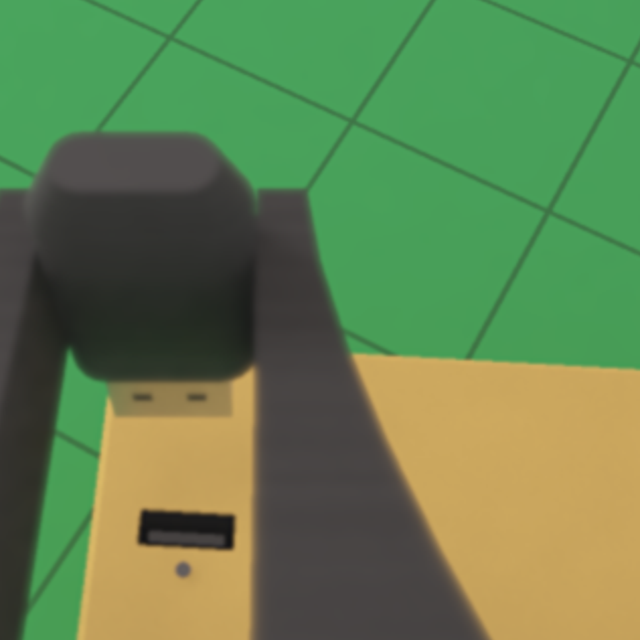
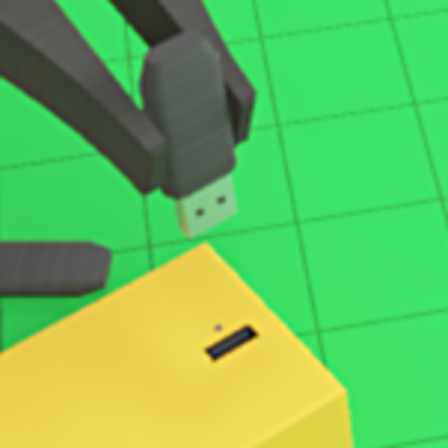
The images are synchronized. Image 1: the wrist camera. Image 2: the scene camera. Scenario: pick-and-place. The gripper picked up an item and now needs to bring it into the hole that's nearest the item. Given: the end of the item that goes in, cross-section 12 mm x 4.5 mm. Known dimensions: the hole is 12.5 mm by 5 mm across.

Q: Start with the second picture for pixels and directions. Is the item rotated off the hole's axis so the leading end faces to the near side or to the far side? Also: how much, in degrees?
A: Near side, 3 deg
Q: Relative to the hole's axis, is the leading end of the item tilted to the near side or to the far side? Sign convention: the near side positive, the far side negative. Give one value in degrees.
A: 3
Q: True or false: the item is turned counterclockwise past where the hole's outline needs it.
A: True
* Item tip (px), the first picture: (174, 397)
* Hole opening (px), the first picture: (186, 529)
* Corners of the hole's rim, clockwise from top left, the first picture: (140, 508), (236, 514), (234, 551), (136, 545)
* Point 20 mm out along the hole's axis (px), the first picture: (180, 471)
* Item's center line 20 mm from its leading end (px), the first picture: (159, 313)
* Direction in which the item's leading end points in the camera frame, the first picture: [0.00, 0.45, 0.89]
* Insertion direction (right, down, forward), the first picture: [-0.02, 0.50, 0.86]
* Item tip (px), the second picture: (208, 221)
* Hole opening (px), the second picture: (231, 342)
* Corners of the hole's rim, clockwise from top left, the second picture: (201, 349), (248, 322), (260, 335), (213, 363)
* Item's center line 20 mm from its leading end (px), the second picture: (193, 148)
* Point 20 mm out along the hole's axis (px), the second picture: (220, 283)
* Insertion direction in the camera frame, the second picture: [0.03, 0.70, 0.71]
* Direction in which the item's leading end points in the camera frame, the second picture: [0.05, 0.74, 0.67]
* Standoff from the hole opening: 39.7 mm
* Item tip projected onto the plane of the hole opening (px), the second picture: (231, 343)
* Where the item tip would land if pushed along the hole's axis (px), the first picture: (187, 528)
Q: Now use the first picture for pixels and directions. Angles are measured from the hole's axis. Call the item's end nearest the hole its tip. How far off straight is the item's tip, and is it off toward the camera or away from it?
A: 3°, away from the camera
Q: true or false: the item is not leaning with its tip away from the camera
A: false
